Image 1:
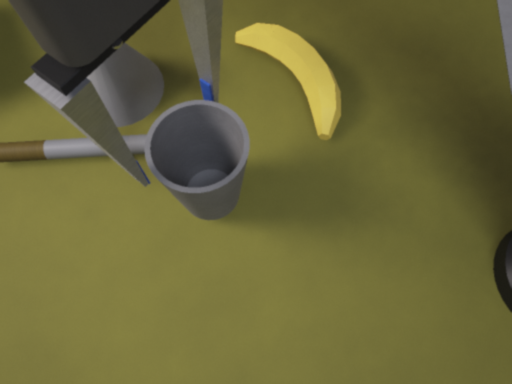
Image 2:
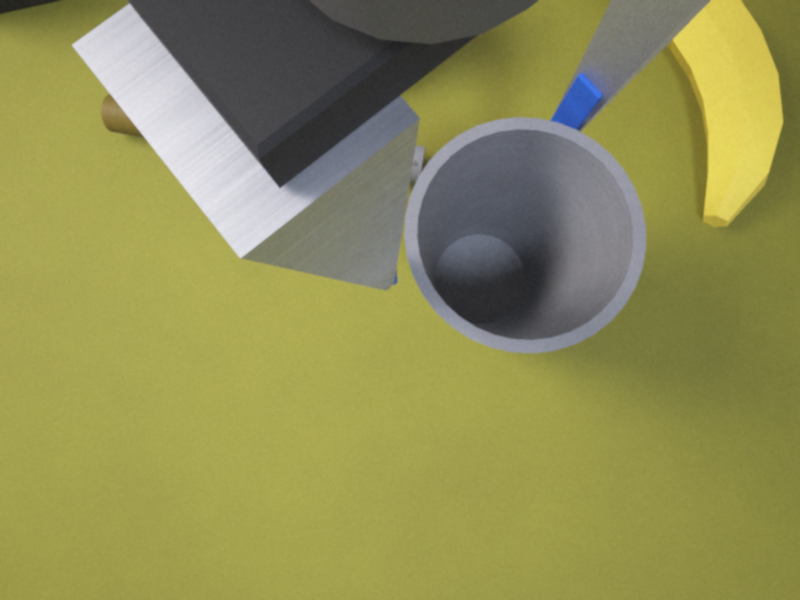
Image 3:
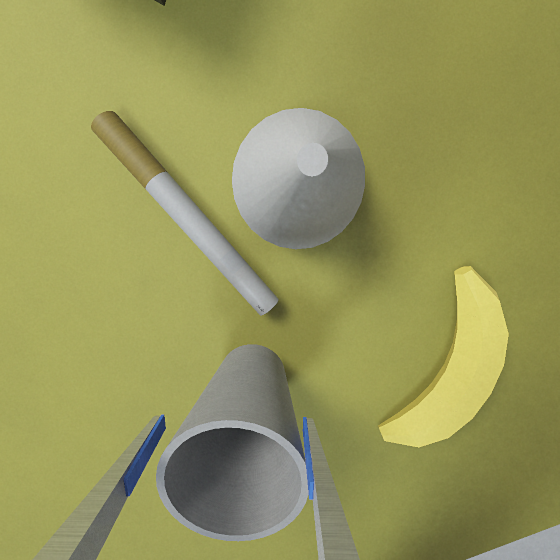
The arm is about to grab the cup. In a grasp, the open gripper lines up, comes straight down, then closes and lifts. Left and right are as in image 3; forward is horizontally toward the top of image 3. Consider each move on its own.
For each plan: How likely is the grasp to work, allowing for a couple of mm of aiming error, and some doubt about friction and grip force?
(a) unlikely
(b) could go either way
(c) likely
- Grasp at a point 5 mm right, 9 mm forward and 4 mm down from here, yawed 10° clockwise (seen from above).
a
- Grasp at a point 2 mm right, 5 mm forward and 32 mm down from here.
b
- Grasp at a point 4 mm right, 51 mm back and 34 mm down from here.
a
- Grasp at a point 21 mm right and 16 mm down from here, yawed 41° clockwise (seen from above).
a
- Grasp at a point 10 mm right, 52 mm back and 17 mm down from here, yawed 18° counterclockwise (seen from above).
a
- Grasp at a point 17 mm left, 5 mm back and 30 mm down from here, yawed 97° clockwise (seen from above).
a
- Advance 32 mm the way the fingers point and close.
c
